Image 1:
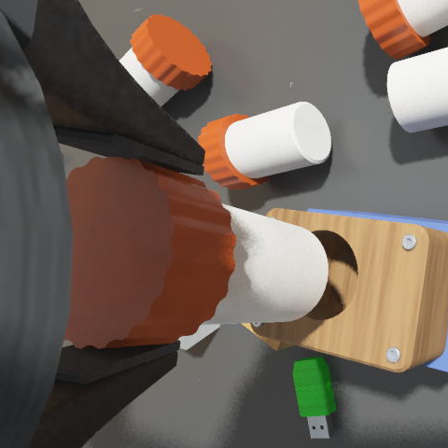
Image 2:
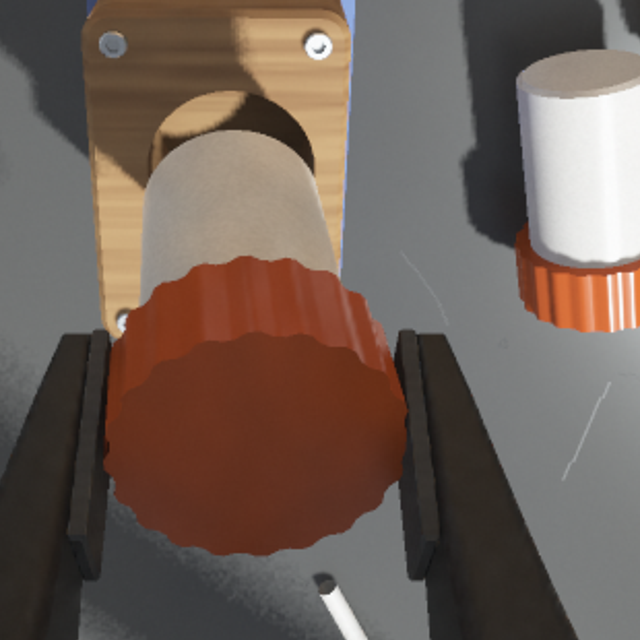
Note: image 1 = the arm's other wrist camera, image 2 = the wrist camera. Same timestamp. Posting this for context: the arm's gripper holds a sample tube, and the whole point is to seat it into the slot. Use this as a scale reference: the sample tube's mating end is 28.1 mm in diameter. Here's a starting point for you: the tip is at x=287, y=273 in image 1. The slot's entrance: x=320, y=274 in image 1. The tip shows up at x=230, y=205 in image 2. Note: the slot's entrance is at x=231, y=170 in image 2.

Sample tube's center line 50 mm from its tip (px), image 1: x=121, y=252
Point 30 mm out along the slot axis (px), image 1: x=245, y=273
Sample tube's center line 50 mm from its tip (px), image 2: x=255, y=426
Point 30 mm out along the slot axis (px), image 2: x=227, y=254
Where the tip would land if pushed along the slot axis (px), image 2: x=232, y=169
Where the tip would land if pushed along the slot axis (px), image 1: x=319, y=273

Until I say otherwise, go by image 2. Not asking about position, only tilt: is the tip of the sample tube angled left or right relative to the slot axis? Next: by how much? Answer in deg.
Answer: Left, 5°

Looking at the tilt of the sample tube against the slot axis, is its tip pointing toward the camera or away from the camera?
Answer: Toward

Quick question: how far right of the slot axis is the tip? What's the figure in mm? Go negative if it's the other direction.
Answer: 0.2
